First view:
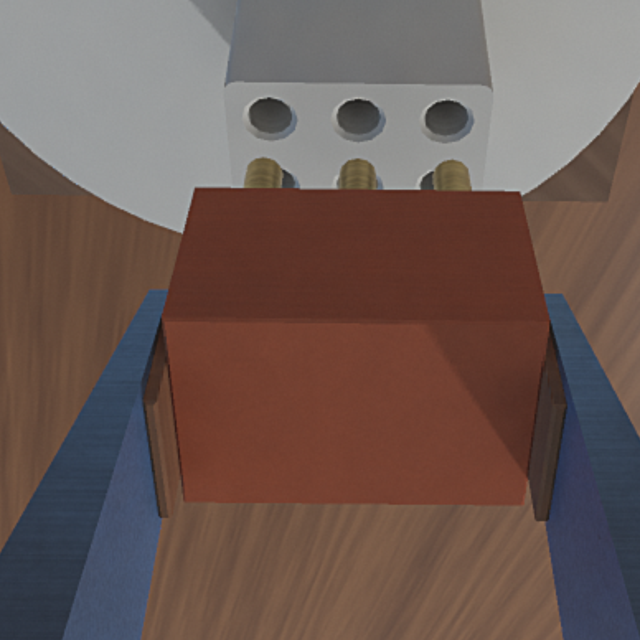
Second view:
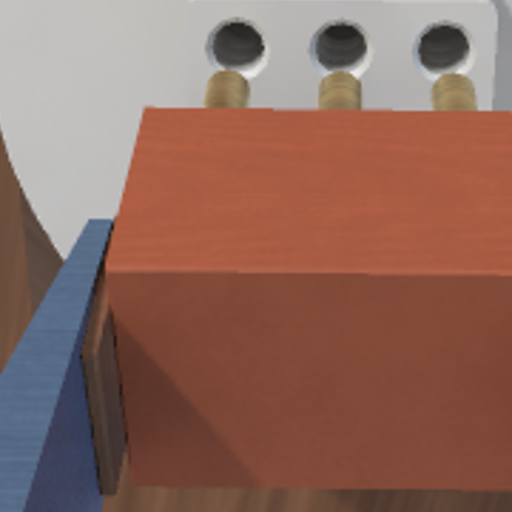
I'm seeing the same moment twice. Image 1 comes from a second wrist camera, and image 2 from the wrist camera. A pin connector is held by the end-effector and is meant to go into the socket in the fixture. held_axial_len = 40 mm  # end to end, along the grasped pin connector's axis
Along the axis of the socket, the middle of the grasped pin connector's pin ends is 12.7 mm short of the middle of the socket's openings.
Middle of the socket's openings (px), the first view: x=357, y=154
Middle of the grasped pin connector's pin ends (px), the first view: x=357, y=214
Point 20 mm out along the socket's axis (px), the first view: x=356, y=254
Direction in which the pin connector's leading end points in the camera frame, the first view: [0.00, -0.59, 0.81]
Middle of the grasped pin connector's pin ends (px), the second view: x=340, y=139
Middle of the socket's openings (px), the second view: x=340, y=99
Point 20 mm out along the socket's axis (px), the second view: x=339, y=161
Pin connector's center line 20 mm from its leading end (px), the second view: x=338, y=247
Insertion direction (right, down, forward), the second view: [0.00, -0.42, 0.91]
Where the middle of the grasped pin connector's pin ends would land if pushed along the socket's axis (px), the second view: x=340, y=101
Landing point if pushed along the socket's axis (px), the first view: x=357, y=153
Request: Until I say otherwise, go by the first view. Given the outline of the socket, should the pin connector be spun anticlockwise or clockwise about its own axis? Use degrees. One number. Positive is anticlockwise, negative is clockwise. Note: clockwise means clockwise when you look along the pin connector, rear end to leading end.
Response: 0
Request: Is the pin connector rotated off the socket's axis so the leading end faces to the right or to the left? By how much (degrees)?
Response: 0 degrees
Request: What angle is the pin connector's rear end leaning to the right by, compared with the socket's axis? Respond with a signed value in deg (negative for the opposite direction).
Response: 0
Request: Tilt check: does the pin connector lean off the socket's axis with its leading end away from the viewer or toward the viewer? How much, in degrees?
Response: 11 degrees away
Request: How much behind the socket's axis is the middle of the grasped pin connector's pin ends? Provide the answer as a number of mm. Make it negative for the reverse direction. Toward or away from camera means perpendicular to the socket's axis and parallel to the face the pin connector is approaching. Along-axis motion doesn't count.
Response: 0
